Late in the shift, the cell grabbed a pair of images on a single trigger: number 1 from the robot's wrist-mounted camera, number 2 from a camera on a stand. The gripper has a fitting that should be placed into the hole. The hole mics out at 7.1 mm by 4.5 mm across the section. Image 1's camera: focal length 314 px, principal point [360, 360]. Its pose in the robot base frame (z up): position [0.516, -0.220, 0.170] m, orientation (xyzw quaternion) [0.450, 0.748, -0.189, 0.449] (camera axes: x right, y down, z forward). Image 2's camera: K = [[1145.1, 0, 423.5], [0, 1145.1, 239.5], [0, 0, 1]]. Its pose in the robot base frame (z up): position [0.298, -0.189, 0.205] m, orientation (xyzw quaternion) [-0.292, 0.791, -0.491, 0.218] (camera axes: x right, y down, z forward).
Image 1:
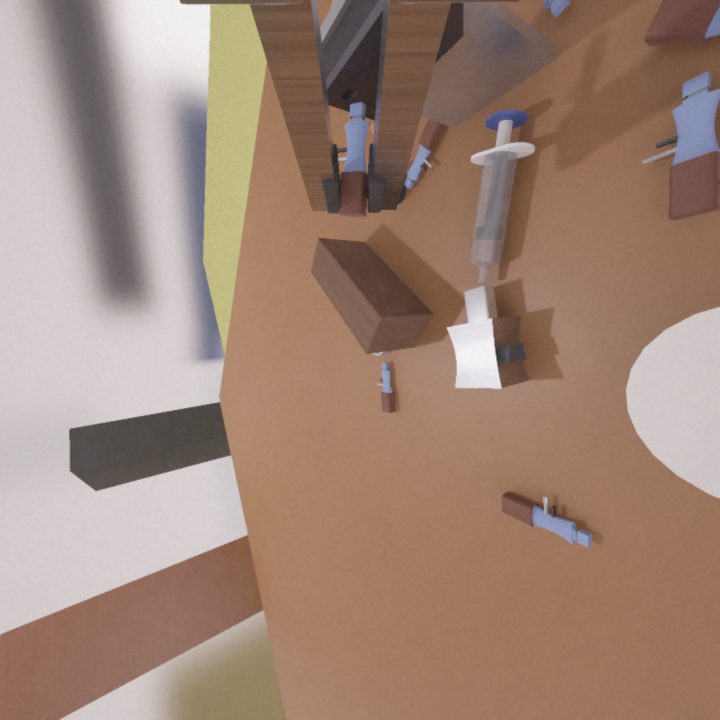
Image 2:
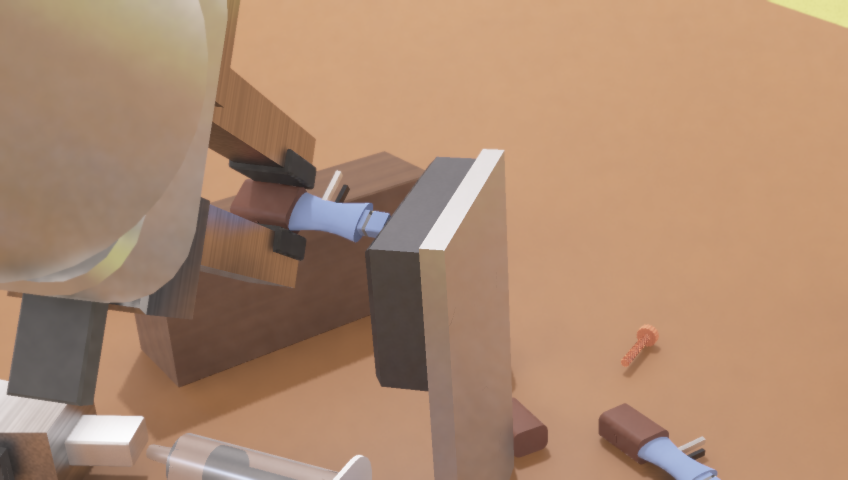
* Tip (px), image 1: [357, 104]
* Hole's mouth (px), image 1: [348, 95]
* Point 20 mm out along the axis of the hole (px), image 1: [351, 143]
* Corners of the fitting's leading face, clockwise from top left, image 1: [349, 104], [362, 101], [366, 105], [353, 107]
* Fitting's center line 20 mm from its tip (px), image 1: [355, 157]
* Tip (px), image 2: [387, 226]
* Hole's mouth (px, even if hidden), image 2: [420, 216]
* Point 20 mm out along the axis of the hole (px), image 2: [347, 211]
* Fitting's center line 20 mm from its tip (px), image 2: [320, 215]
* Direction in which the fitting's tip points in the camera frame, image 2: [0.89, 0.15, -0.44]
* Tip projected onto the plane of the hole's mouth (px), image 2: [414, 228]
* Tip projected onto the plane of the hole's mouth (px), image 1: [356, 86]
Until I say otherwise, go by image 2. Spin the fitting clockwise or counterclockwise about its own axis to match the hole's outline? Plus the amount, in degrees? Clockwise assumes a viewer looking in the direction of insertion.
31° counterclockwise
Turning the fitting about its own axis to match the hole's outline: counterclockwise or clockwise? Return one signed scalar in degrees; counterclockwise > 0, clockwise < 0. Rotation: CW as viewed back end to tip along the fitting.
31
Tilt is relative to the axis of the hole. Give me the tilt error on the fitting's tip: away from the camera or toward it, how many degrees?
Toward the camera, 10°
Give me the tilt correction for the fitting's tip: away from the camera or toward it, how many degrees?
Away from the camera, 10°
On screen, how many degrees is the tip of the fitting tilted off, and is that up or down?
5°, down
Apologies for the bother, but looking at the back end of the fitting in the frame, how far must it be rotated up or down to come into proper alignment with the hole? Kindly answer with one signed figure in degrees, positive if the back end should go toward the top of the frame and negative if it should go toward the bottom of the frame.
-5°
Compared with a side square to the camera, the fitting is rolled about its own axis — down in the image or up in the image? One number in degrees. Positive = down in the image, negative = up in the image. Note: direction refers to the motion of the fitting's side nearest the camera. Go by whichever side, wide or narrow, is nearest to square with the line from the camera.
-31
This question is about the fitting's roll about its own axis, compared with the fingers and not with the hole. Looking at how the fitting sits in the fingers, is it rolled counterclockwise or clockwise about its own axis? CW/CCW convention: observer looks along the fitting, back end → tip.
Counterclockwise
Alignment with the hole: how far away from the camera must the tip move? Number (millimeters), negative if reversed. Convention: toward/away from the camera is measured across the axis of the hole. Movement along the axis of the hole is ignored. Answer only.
5
